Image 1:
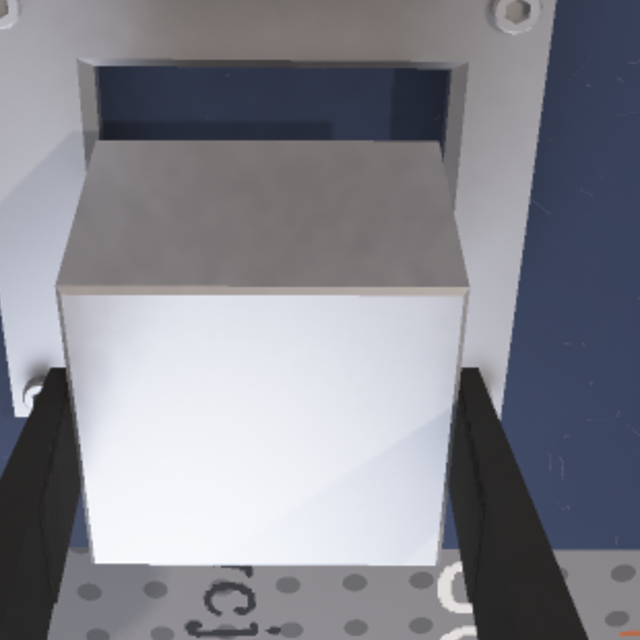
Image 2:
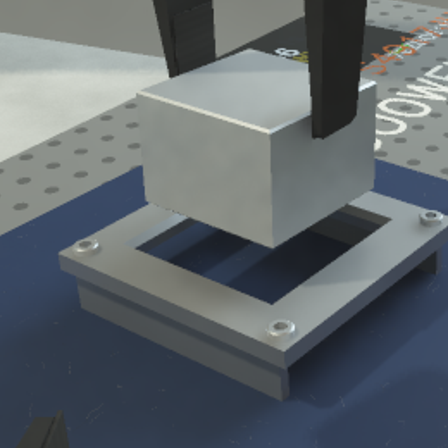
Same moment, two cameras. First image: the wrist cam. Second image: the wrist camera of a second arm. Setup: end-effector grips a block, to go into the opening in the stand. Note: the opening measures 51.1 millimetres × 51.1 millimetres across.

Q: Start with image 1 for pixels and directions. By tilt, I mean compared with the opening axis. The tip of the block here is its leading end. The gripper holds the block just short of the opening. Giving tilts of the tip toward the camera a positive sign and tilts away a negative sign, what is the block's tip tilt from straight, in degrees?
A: +3°
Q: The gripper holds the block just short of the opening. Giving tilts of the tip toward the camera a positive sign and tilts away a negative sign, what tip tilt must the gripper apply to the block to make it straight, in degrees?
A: -3°
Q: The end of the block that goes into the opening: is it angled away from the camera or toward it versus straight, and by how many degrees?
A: Toward the camera, 3°
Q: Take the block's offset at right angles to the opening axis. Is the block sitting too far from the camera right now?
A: Yes
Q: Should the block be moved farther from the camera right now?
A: No
